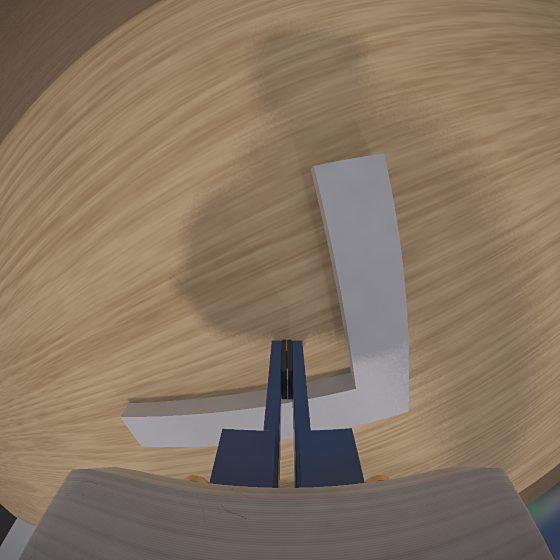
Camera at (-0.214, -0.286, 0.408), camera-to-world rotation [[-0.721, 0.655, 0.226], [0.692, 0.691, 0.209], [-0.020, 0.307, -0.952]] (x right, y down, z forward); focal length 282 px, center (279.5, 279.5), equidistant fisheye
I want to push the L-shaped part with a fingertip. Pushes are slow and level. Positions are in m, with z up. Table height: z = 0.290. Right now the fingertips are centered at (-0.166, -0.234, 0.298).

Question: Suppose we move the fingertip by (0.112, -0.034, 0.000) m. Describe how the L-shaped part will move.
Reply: It slides along with almost no turn.
